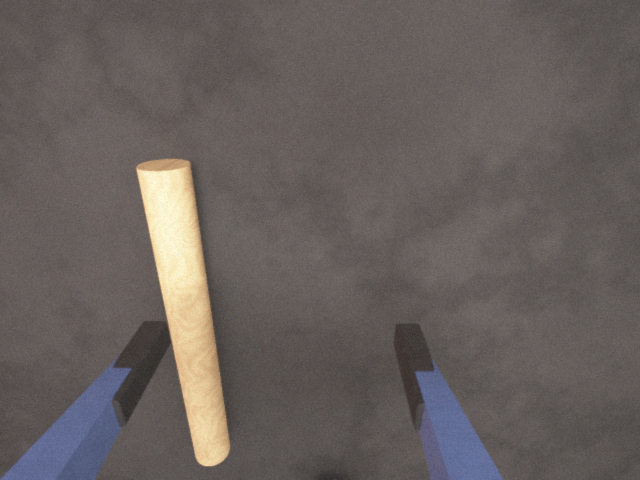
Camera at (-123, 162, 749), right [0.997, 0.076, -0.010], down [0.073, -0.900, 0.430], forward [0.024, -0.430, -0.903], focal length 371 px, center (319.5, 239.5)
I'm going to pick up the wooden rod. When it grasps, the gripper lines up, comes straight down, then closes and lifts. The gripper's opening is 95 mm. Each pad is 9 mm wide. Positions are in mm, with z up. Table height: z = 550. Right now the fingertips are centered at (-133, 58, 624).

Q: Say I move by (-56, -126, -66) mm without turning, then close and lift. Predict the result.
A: It's held firmly, and lifts cleanly.

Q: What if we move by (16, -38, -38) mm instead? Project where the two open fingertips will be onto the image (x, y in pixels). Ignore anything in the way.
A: (230, 343) and (400, 345)

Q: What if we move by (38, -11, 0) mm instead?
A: (258, 357) and (475, 359)
